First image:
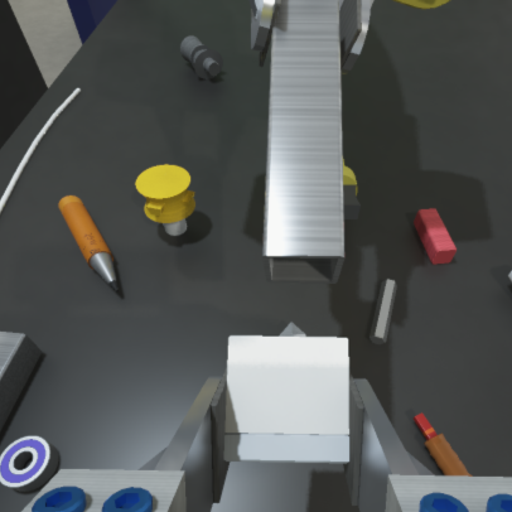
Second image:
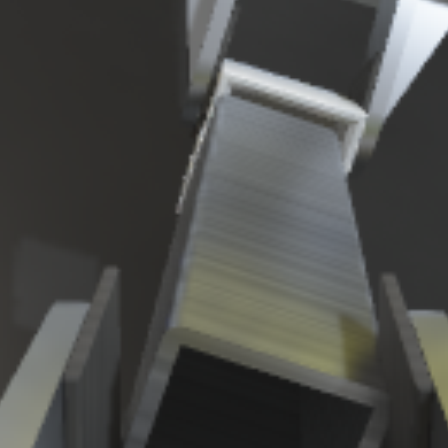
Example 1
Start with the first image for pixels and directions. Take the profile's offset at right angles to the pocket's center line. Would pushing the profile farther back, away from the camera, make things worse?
No
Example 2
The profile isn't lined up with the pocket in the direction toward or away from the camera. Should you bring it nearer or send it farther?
Farther
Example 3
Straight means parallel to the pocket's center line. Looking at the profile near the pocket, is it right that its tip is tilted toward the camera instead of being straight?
Yes
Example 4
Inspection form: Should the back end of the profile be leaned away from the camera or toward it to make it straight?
The back end should be leaned 7° toward the camera.
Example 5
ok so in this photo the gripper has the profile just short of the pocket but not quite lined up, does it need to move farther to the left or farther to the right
farther to the left
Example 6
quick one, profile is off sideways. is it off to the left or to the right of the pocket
to the right
